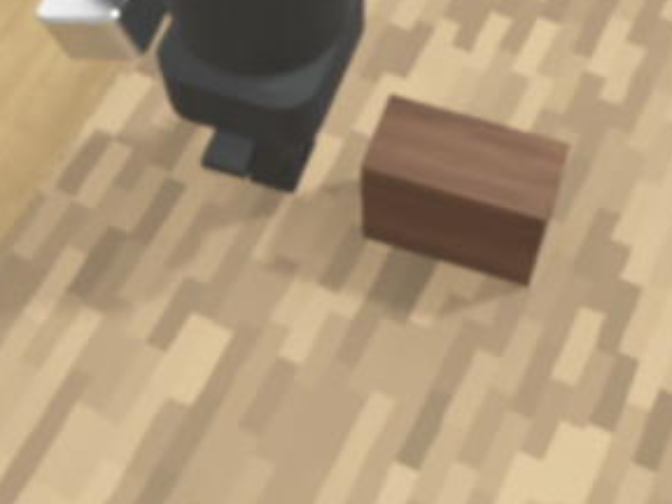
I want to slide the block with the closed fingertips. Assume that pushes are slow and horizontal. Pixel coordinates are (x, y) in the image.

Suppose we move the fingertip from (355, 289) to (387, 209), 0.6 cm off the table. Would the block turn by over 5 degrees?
Yes.
